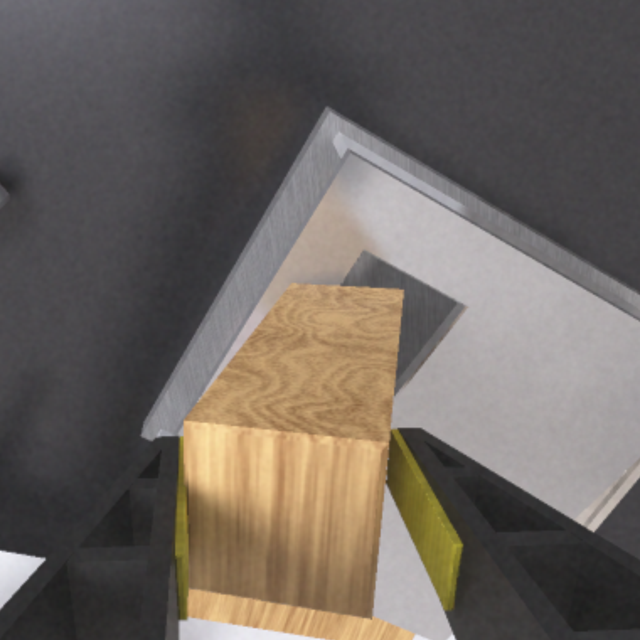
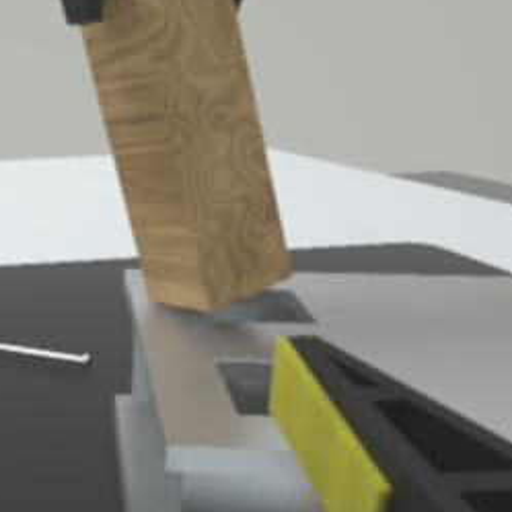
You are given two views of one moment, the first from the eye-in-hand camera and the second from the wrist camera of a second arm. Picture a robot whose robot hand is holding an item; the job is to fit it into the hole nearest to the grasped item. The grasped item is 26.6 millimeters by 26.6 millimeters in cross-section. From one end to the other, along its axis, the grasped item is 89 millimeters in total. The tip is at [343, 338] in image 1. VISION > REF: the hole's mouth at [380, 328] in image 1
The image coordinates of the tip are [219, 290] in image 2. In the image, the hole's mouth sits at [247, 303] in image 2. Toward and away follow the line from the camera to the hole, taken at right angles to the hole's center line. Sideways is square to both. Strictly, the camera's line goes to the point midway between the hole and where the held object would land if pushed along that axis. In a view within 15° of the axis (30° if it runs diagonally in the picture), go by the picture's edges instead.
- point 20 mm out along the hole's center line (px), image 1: [394, 367]
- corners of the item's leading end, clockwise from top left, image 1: [295, 286], [399, 292], [390, 390], [291, 381]
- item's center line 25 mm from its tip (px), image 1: [331, 371]
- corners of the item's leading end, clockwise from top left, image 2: [153, 301], [226, 271], [288, 278], [210, 312]
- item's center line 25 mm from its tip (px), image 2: [197, 198]
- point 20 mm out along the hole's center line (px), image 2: [253, 230]
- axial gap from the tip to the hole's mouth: 5 mm
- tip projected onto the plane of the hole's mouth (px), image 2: [218, 308]
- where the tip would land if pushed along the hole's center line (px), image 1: [341, 329]
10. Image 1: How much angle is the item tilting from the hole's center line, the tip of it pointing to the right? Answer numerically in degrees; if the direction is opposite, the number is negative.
8.6
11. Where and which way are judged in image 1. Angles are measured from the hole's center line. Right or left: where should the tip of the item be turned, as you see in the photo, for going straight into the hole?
left
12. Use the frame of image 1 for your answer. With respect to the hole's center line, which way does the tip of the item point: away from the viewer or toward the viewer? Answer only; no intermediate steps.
away
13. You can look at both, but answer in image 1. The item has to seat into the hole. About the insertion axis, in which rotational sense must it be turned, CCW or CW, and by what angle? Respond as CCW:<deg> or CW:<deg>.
CW:29.4
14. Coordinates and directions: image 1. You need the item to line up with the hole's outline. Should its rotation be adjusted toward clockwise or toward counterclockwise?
It should be adjusted toward clockwise.
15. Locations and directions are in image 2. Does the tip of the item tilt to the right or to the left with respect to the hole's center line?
right
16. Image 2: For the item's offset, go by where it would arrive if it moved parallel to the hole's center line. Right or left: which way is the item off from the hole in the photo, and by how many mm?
Left, 7 mm
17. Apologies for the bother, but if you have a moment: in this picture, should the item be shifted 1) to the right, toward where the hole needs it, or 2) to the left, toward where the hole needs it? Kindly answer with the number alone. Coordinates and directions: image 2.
1
